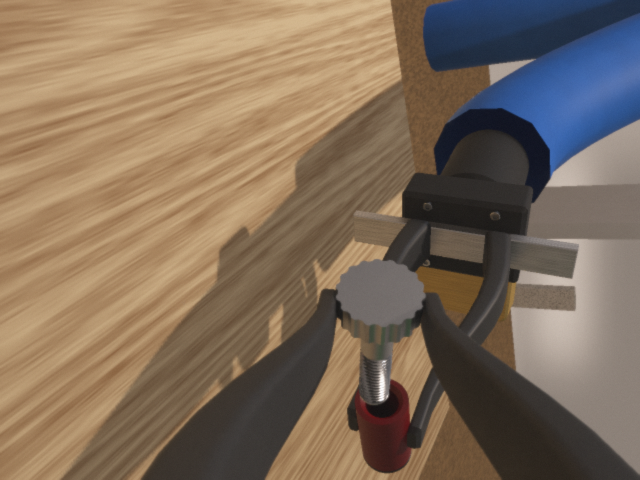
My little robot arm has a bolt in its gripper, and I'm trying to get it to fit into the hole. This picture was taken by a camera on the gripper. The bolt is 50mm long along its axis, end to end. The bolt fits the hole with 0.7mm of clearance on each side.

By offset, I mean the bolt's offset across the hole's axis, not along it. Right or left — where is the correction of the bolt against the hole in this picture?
Right

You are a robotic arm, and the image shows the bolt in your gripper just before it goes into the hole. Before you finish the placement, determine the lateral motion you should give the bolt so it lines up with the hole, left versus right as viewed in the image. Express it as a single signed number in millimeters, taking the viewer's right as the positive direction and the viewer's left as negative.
+2.3 mm

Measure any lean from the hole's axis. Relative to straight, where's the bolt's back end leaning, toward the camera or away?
It's leaning toward the camera.

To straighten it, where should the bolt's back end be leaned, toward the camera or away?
It should be leaned away from the camera.

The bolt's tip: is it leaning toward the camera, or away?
away

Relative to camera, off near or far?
Near

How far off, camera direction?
1.8 mm too close to the camera.

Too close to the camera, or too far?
Too close.

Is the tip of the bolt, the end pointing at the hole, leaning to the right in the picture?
No

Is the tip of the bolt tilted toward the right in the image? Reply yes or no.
no
